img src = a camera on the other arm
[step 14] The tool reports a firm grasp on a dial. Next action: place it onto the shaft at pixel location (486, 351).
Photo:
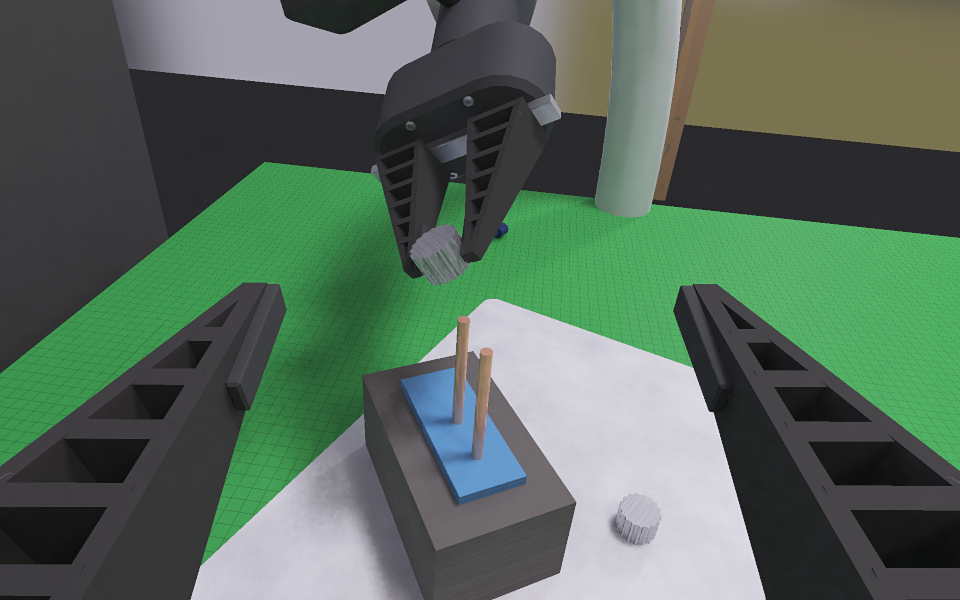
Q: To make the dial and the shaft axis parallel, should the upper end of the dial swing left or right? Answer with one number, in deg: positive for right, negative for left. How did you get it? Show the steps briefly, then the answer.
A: Lower end at (450, 267)
10 mm back along its center line: (438, 251)
If it were straight, that would be at (451, 247)
The difference has a component of 12.0 px left
At about 2.27 px/mm, that's 12.0 / 2.27 = 5.3 mm
Its upper end leans asin(5.3 / 10) = 32° that way, so its lower end points right
Final answer: 32

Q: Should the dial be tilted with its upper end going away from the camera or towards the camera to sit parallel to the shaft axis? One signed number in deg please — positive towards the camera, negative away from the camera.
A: -6

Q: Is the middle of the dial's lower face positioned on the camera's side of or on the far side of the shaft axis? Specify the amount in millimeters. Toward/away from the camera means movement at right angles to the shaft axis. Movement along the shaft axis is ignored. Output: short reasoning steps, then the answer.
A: Lower end at (450, 267), shaft at (486, 351)
Gap along the axis ≈ 26.7 mm
Pushed straight on, it lands at (447, 316)
Its miss has a component of 32.4 px away from the camera
Scale that way ≈ 1.29 px/mm
Offset = 32.4 / 1.29 = 25.1 mm
Final answer: Far side, 25.1 mm

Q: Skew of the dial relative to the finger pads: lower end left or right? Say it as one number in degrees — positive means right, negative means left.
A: 0

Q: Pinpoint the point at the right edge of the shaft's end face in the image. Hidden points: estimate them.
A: (493, 352)

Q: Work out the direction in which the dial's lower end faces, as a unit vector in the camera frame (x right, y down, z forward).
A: [0.47, 0.70, 0.54]

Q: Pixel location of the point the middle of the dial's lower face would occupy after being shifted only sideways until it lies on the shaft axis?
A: (491, 300)
